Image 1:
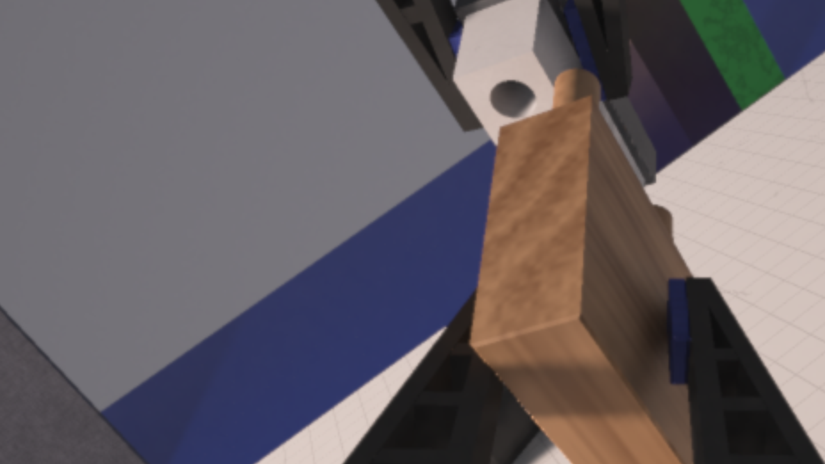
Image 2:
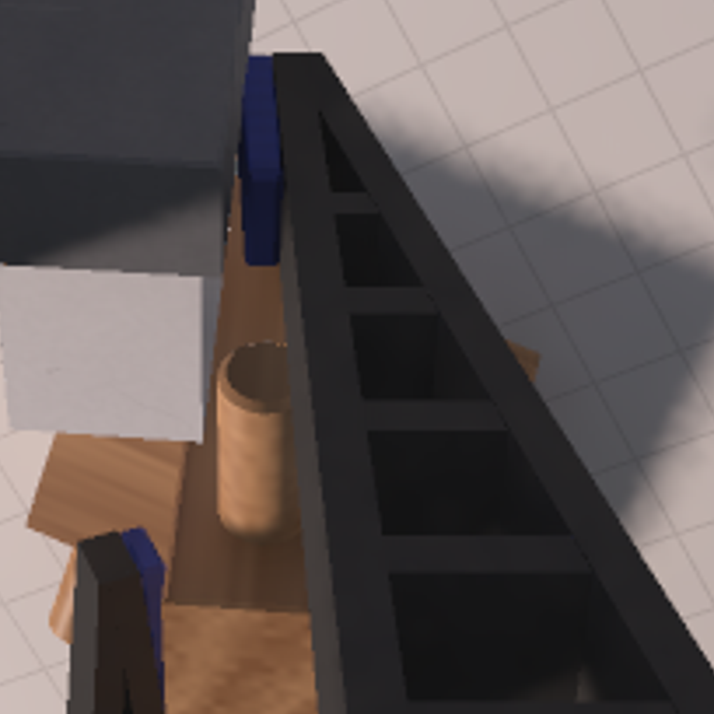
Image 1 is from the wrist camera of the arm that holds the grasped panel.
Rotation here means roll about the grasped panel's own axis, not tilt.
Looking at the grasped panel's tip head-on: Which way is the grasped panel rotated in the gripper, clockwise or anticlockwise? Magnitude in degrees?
clockwise, 24°
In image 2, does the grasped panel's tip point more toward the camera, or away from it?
toward
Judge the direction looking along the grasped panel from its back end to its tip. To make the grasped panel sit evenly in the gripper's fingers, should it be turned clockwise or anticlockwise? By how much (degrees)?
clockwise, 24°
